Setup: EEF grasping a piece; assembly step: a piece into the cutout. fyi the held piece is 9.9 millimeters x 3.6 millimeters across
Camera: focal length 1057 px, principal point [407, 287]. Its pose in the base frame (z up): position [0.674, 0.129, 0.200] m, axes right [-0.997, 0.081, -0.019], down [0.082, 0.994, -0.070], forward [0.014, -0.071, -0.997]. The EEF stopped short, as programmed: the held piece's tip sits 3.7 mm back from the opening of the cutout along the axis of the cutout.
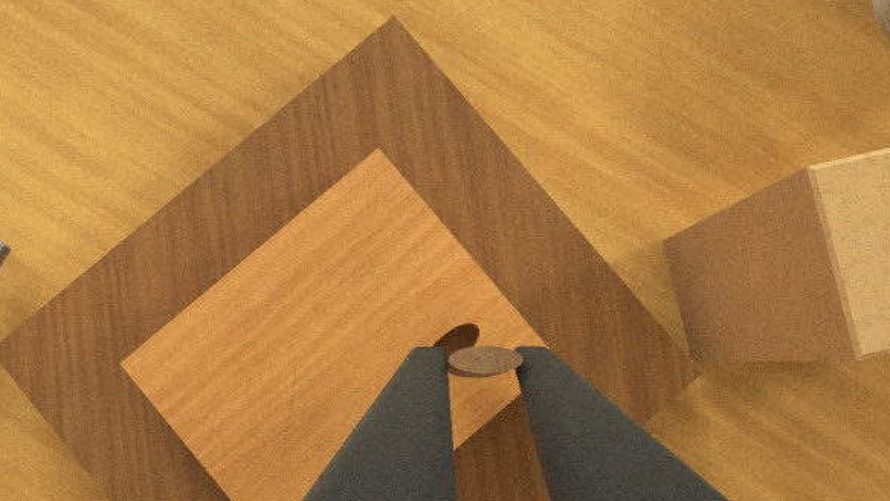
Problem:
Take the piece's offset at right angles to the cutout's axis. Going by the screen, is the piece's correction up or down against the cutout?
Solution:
The correction is up on the screen.
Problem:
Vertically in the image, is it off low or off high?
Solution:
Low
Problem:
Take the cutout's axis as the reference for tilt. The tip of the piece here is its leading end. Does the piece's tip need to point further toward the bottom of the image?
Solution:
No
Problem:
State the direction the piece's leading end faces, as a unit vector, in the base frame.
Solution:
[0.00, 0.04, -1.00]
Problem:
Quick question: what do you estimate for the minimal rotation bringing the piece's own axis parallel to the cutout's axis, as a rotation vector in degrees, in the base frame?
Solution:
[-2, 0, 0]
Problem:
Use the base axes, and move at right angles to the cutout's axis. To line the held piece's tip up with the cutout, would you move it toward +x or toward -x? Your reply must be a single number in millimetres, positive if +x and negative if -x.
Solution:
3.6
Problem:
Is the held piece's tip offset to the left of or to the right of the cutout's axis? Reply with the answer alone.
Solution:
Right
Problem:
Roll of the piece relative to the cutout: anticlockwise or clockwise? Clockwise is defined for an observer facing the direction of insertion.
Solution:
Clockwise
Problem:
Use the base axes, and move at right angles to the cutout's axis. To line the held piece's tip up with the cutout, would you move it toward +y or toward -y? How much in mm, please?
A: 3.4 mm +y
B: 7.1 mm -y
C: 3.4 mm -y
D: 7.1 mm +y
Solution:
C
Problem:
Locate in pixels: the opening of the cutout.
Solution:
[451, 348]
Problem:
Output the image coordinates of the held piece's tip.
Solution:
[475, 367]
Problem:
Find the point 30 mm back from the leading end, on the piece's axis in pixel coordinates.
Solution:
[485, 359]
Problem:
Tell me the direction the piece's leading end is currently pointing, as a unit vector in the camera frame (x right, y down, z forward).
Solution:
[0.02, 0.11, 0.99]
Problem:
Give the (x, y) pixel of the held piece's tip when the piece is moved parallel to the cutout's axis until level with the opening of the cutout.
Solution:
[474, 366]
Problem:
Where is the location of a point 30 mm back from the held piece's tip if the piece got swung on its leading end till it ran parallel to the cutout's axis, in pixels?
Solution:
[485, 368]
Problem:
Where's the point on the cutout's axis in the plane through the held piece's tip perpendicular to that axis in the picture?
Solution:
[451, 348]
